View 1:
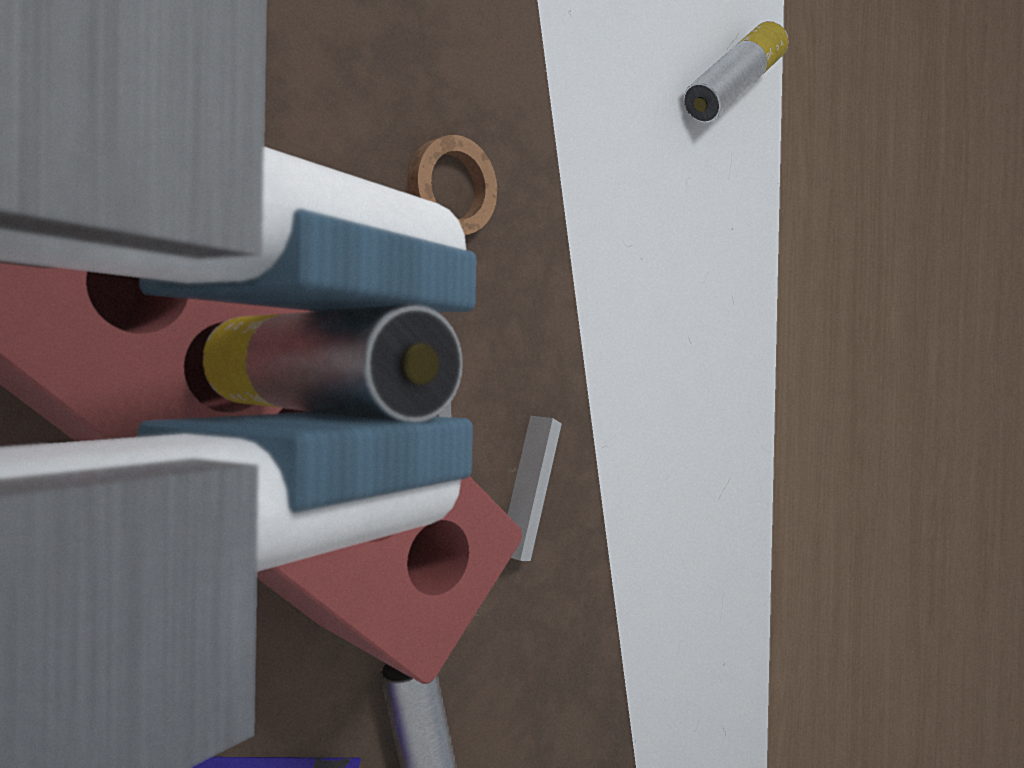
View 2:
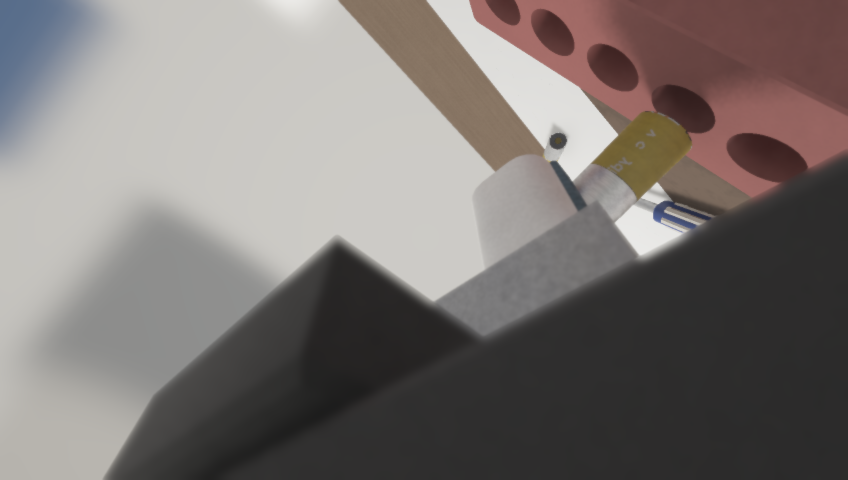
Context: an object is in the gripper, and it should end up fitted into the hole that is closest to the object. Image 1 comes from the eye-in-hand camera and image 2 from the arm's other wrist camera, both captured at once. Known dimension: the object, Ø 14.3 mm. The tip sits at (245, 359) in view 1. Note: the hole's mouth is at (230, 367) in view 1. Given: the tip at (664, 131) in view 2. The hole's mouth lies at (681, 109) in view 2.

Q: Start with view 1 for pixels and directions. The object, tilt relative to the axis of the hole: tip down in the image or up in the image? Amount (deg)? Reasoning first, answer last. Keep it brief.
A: Tip at (245, 359)
50 mm back along its center line: (417, 364)
If it were straight, that would be at (410, 368)
The difference has a component of 4.9 px up in the image
At about 8.35 px/mm, that's 4.9 / 8.35 = 0.6 mm
Its rear end leans asin(0.6 / 50) = 1° that way, so its tip points down in the image
Final answer: down, 1 deg
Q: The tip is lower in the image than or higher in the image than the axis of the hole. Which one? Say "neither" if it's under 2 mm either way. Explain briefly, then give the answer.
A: Tip at (245, 359), hole at (230, 367)
Gap along the axis ≈ 5.5 mm
Pushed straight in, it lands at (232, 359)
Its miss has a component of 7.9 px up in the image
Scale that way ≈ 5.87 px/mm
Offset = 7.9 / 5.87 = 1.3 mm
Final answer: neither
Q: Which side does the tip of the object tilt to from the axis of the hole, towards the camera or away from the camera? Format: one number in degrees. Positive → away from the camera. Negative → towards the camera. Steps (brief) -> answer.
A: If it were straight, the object would be seen about 22° from end-on
It's seen about 23° from end-on
Its rear end leans 23 - 22 = 1° away from the camera, so its tip points towards the camera
Final answer: -1
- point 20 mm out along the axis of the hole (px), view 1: (280, 370)
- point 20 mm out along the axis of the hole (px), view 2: (618, 172)
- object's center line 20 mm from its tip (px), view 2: (602, 192)
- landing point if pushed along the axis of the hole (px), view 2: (682, 113)
